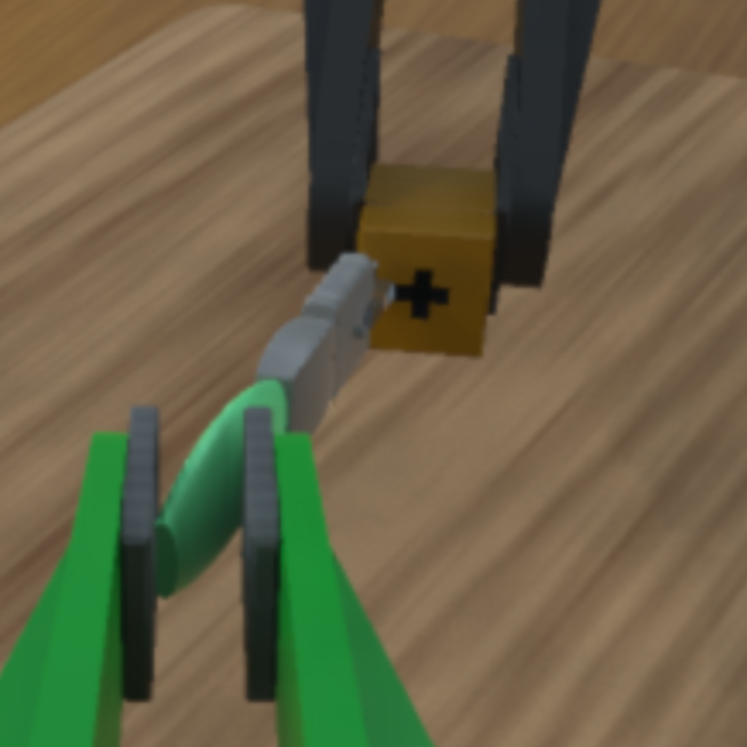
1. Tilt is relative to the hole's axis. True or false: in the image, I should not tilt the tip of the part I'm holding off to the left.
False

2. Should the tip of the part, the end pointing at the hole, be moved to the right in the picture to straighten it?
No

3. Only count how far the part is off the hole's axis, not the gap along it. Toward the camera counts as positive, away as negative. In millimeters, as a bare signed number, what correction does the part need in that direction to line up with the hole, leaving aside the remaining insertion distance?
-1

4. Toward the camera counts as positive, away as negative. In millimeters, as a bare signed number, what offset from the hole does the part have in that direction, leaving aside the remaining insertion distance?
1

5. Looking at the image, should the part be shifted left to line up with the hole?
No

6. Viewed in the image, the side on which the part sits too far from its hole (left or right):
Left
